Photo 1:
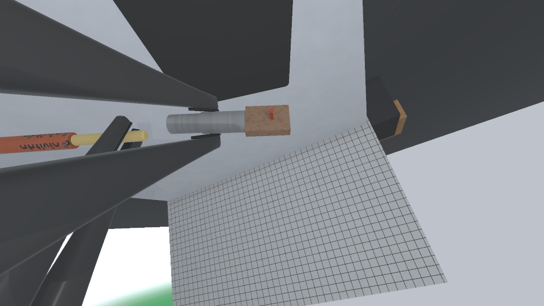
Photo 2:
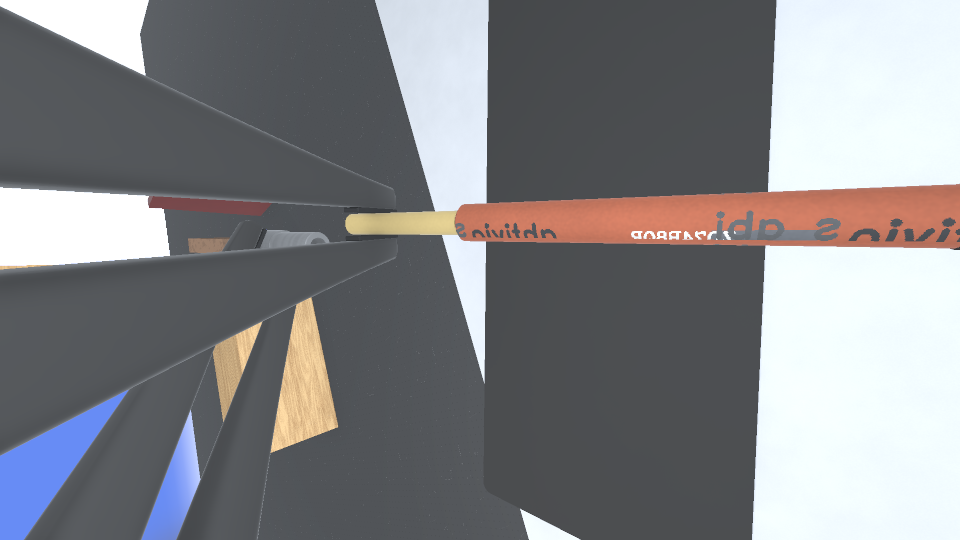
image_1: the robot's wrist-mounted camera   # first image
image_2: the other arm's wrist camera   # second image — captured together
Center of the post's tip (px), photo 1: (146, 135)
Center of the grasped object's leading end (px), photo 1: (170, 124)
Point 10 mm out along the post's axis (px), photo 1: (164, 134)
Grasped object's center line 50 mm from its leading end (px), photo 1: (266, 120)
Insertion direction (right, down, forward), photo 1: [-1.00, 0.07, -0.01]
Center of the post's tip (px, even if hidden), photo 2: (351, 224)
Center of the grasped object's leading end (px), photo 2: (318, 247)
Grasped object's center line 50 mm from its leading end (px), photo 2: (228, 245)
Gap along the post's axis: 17 mm
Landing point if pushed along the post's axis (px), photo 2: (354, 248)
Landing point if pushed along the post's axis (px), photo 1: (138, 126)
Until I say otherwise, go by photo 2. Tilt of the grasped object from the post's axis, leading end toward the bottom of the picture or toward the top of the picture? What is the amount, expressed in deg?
0.0 degrees
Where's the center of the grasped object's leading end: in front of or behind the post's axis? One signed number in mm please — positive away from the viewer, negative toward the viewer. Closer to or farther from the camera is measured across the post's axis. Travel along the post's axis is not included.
+1
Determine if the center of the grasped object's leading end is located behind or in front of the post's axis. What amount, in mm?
Behind, 1 mm
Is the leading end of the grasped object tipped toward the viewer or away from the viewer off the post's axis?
Away
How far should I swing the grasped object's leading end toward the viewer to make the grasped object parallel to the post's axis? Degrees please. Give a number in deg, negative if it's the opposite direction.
+2.1
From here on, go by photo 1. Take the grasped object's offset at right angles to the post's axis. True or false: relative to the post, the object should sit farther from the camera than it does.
True
